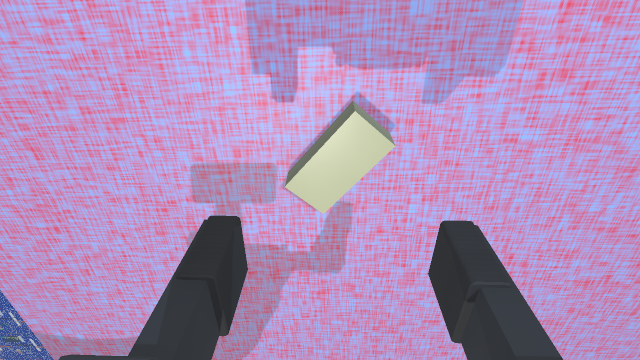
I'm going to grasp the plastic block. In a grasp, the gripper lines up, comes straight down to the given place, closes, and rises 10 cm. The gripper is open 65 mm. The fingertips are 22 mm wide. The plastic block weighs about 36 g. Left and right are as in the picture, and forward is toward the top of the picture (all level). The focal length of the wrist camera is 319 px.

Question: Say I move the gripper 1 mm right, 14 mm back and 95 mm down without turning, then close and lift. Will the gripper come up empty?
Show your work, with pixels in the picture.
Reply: Open fingertips: [285, 159] and [389, 161]
Their height above the table: 10 mm
Way in: clear.
The fingers overlap it by 9 mm from their tips.
Width at the pads: 45 mm
Once gripped, the pads press on it head-on.
Weight: about 36 g
Center of mass: [337, 160], 1 mm horizontally from the middle of where it's gripped
The pads can hold that.
Answer: No.

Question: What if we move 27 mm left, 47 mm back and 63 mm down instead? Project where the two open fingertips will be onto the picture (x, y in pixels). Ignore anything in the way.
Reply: [233, 232] and [342, 234]

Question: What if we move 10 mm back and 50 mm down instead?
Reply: [270, 192] and [401, 194]

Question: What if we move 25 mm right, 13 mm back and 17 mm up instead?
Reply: [316, 314] and [521, 319]

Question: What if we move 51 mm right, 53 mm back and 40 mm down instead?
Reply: [369, 271] and [492, 274]

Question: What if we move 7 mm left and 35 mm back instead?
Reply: [237, 310] and [399, 315]

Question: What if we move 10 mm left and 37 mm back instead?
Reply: [231, 313] and [392, 318]

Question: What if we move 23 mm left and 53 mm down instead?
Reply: [222, 171] and [354, 173]
